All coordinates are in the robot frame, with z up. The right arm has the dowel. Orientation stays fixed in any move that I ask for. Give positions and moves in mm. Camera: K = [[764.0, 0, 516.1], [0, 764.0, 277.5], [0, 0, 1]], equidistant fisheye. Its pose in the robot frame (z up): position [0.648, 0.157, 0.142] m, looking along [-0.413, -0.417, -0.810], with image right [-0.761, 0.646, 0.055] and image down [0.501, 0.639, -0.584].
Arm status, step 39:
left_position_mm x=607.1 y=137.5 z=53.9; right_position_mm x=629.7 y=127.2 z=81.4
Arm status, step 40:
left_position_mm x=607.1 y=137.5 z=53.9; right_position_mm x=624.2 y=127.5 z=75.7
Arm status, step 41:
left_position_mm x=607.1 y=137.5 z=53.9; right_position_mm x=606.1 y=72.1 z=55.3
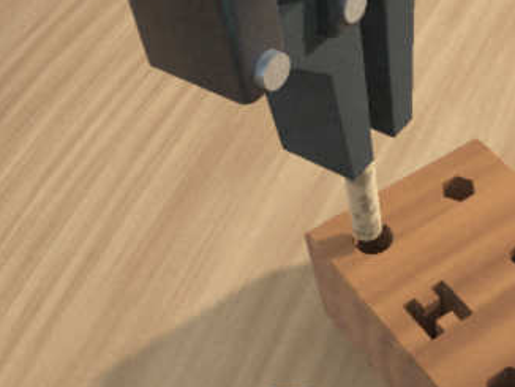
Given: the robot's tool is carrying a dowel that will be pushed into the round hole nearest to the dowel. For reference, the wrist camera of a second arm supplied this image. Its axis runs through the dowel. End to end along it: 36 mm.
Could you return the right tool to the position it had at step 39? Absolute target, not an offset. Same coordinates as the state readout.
x=629.7 y=127.2 z=81.4

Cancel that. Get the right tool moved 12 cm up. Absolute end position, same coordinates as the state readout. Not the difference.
x=606.1 y=72.1 z=175.3
